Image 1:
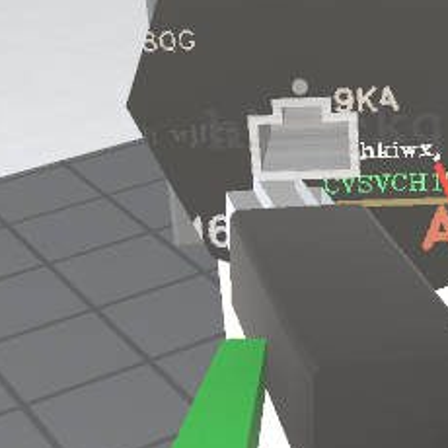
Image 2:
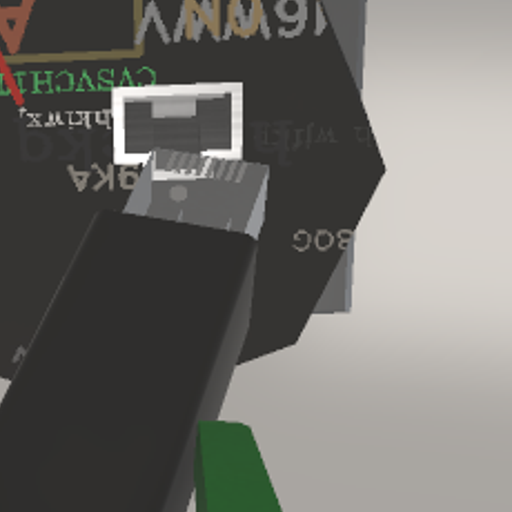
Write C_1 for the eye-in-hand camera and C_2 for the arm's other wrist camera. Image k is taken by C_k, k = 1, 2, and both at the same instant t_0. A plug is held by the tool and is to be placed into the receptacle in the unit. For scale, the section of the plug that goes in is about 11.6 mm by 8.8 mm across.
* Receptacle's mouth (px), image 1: (304, 146)
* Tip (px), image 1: (273, 214)
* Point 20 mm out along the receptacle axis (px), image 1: (293, 212)
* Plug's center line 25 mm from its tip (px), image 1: (316, 286)
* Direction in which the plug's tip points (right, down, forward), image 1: [-0.17, -0.32, 0.93]
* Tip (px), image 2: (209, 182)
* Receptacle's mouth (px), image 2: (177, 123)
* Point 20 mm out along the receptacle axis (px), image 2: (183, 203)
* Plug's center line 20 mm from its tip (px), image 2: (160, 300)
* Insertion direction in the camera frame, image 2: [0.08, -0.51, 0.86]
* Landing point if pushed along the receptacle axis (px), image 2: (201, 112)
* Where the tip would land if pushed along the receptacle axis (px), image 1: (285, 156)

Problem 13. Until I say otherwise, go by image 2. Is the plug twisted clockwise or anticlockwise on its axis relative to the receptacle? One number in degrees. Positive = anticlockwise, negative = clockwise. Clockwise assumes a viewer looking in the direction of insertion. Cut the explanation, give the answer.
-4.4

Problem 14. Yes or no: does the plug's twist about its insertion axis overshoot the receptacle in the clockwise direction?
Yes

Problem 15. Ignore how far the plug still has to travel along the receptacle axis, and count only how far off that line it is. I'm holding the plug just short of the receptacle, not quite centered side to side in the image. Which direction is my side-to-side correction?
Leftward.

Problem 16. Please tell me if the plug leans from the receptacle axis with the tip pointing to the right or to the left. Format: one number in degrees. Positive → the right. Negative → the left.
+15.9

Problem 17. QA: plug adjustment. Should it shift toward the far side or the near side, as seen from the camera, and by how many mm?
Far side, 1.0 mm

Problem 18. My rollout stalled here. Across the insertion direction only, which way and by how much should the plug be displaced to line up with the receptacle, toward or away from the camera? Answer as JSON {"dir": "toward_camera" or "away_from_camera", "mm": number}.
{"dir": "away_from_camera", "mm": 1.0}

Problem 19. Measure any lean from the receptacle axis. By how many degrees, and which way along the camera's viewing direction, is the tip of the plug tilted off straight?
5.9° toward the camera

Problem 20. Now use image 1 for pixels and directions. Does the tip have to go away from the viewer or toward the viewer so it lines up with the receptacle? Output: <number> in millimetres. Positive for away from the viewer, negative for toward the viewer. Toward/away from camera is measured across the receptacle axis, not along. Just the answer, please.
-1.8

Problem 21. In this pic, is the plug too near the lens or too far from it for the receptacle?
Too far

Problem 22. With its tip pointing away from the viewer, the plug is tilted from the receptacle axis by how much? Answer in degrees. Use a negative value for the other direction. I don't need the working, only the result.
+10.5

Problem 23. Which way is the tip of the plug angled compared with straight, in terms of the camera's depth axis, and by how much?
Away from the camera, 10.5°
